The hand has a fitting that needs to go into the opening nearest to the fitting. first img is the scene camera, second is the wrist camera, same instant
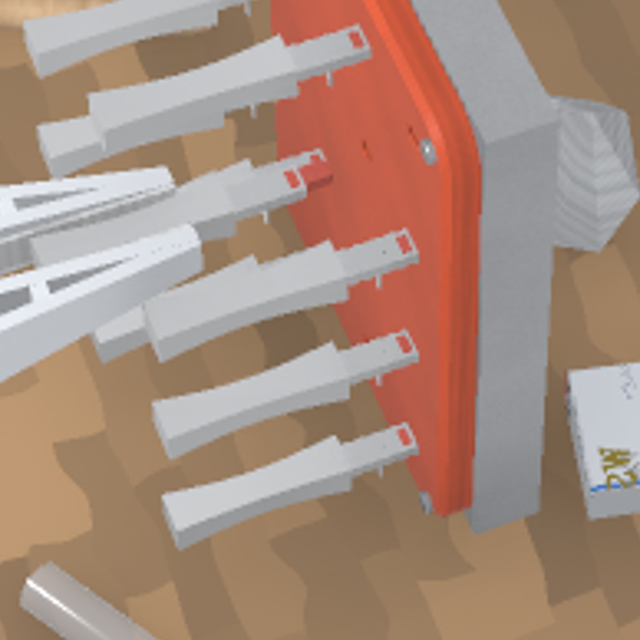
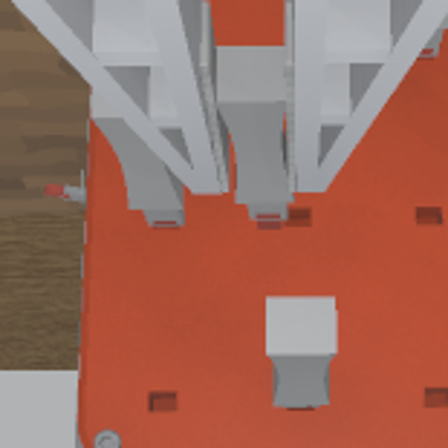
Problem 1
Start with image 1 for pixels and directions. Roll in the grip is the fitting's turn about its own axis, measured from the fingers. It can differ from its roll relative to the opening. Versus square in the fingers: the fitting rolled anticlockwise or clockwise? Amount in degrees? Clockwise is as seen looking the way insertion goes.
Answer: Can't tell exactly from this view: somewhere between 17 degrees clockwise and 15 degrees anticlockwise. A closer look or another angle would help.
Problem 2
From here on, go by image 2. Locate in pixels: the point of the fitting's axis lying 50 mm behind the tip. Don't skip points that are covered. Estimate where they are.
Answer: (253, 90)
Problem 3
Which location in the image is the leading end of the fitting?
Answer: (270, 222)
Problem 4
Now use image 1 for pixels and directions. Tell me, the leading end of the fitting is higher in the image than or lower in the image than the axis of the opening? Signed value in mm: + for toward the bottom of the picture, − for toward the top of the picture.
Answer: 1.4
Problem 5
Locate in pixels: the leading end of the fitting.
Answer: (329, 171)
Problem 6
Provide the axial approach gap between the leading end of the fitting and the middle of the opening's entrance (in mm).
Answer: 8.9 mm
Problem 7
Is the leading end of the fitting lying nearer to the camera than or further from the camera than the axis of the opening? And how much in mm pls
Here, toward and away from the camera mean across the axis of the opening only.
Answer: nearer, 6.1 mm
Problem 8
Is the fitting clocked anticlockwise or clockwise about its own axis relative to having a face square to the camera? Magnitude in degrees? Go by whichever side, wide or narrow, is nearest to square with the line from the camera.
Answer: Hard to tell from this view: somewhere between 15 degrees anticlockwise and 86 degrees anticlockwise. A closer look or another angle would help.
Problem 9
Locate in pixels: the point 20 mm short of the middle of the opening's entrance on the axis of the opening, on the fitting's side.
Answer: (263, 184)
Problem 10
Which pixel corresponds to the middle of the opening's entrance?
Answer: (366, 151)
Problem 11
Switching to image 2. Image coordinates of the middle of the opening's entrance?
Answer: (298, 216)
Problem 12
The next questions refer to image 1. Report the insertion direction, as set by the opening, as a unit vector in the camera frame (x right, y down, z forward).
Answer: [0.91, -0.28, 0.30]
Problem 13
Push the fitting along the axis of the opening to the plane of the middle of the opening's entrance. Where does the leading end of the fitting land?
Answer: (375, 156)
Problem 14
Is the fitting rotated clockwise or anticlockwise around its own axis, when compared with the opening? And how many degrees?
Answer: Unclear from this view: somewhere between 12 degrees clockwise and 20 degrees anticlockwise. I'd look again from closer, or from another side.
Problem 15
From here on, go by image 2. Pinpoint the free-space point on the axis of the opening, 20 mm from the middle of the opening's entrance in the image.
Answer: (297, 173)
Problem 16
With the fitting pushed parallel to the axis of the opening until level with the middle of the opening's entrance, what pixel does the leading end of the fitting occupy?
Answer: (271, 240)
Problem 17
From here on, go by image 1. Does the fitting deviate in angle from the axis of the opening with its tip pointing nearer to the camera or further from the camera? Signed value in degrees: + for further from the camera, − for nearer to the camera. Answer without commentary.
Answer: 1
